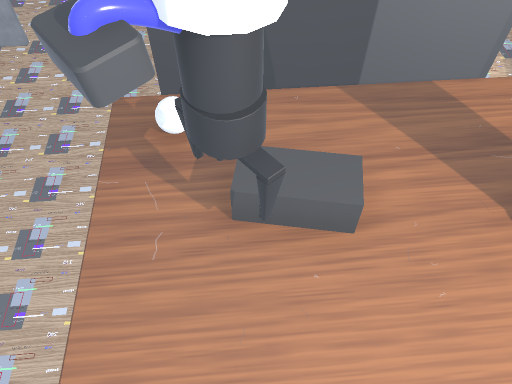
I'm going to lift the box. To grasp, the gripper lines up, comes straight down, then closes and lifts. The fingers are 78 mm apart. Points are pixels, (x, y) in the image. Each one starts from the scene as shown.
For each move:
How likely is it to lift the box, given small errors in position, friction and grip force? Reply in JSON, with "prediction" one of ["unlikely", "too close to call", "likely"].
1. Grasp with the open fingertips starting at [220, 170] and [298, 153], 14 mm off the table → {"prediction": "unlikely"}
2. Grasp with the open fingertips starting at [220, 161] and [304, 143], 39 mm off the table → {"prediction": "unlikely"}
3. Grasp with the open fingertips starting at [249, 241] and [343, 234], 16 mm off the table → {"prediction": "unlikely"}
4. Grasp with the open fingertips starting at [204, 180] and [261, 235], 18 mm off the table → {"prediction": "unlikely"}
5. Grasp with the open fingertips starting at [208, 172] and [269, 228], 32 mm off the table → {"prediction": "unlikely"}
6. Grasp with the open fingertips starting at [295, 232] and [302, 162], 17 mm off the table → {"prediction": "likely"}
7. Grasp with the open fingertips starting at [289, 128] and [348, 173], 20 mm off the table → {"prediction": "unlikely"}
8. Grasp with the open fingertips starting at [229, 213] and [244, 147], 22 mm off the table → {"prediction": "likely"}
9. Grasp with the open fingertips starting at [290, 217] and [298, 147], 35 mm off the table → {"prediction": "likely"}
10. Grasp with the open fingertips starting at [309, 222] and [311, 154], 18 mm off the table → {"prediction": "likely"}
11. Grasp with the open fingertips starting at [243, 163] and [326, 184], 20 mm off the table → {"prediction": "unlikely"}
